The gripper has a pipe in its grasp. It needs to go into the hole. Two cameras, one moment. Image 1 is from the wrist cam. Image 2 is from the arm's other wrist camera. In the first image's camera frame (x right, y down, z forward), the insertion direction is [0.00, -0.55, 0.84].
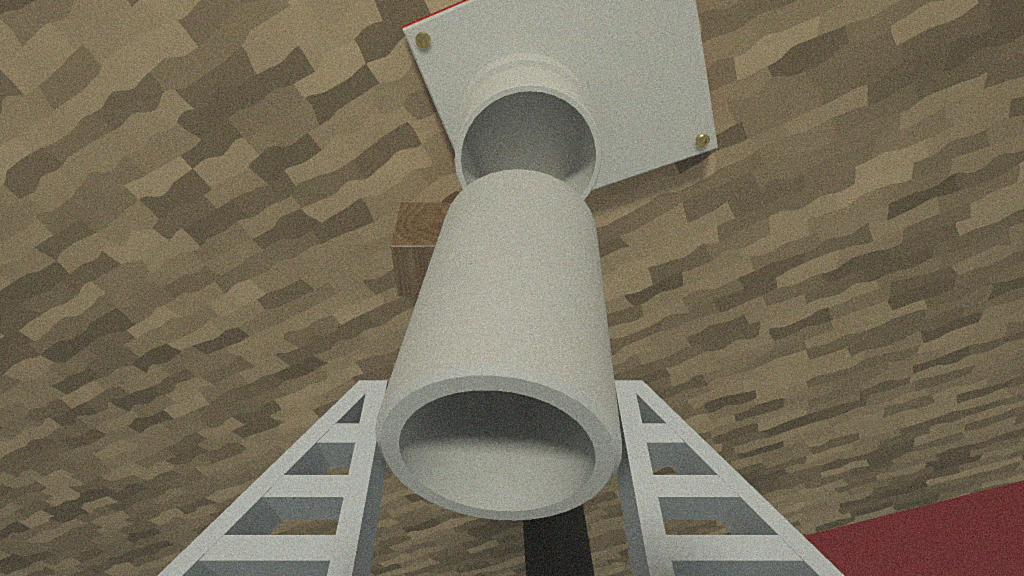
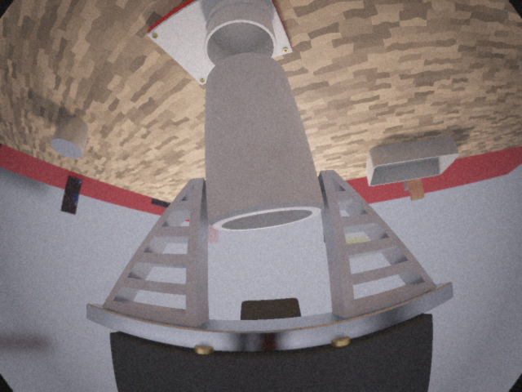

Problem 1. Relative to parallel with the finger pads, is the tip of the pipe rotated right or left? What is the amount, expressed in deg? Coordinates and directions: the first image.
right, 4.8 degrees

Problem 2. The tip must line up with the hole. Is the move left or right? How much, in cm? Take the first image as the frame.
right, 0.46 cm

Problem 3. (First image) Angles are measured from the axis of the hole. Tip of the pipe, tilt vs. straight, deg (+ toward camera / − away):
3.2°

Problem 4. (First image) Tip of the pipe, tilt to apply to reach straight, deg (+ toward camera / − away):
-3.2°

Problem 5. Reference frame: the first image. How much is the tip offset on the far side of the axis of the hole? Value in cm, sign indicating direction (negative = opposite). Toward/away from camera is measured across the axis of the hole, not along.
0.57

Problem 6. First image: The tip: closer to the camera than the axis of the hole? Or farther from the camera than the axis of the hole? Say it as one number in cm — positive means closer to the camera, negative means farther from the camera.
-0.57

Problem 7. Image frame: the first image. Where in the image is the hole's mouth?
(528, 161)

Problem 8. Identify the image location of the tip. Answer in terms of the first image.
(519, 241)

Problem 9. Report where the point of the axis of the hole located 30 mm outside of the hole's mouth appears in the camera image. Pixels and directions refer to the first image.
(533, 200)

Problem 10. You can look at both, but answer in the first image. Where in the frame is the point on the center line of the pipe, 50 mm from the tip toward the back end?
(503, 389)

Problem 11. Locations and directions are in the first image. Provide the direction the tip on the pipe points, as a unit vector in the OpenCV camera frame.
[0.08, -0.60, 0.80]

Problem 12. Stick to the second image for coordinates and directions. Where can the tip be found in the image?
(246, 85)

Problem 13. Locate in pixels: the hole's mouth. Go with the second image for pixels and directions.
(240, 49)

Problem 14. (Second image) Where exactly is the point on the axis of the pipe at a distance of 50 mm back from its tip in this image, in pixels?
(261, 182)

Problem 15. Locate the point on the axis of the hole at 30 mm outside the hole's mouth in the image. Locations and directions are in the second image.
(239, 80)

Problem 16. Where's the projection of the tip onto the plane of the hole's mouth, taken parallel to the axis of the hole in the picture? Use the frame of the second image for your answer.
(245, 41)

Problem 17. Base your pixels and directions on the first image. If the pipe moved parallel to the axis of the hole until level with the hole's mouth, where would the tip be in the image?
(515, 179)

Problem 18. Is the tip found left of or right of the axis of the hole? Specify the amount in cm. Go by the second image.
right, 0.34 cm
